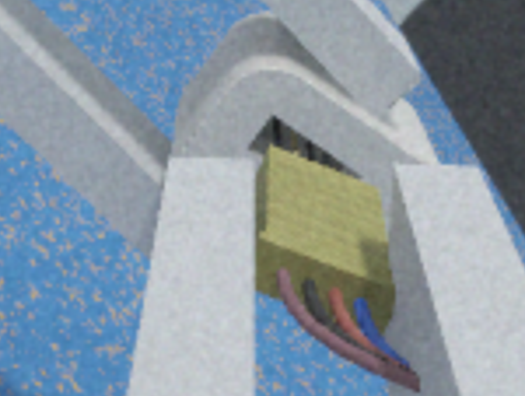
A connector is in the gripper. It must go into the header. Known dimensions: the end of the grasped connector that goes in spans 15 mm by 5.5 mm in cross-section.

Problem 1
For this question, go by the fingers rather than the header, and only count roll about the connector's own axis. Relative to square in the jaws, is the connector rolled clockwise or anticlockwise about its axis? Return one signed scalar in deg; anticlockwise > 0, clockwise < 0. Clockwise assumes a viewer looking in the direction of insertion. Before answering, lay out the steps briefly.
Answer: Across its tip, its midline runs from [261, 162] to [369, 205]
Square in the fingers, that would run from [256, 182] to [375, 186]
So it's rolled about 21° clockwise
=> -21

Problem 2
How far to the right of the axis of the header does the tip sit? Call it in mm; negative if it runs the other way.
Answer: +1.0

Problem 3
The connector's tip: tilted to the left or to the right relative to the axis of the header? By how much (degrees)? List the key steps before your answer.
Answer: Tip at [315, 184]
20 mm back along its center line: [319, 251]
If it were straight, that would be at [325, 243]
The difference has a component of 7.8 px to the left
At about 8.88 px/mm, that's 7.8 / 8.88 = 0.9 mm
Its tail end leans asin(0.9 / 20) = 3° that way, so its tip points to the right
=> Right, 3 degrees

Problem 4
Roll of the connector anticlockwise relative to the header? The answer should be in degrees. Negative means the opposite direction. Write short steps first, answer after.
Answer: Across its tip, its midline runs from [261, 162] to [369, 205]
Matched to the header, that would run from [267, 151] to [362, 216]
So it's rolled about 13° anticlockwise
=> +13

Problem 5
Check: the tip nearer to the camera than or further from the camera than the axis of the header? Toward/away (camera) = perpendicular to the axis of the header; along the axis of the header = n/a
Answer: Nearer

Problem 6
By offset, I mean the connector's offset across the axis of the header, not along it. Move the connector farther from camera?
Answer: Yes
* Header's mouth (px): [304, 163]
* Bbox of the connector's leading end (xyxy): [252, 143, 378, 223]
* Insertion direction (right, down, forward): [-0.03, -0.31, 0.95]
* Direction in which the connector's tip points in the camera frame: [0.01, -0.36, 0.93]
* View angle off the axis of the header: 19 degrees
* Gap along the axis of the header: 17.0 mm
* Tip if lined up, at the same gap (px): [311, 205]
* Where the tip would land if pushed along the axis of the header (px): [308, 143]
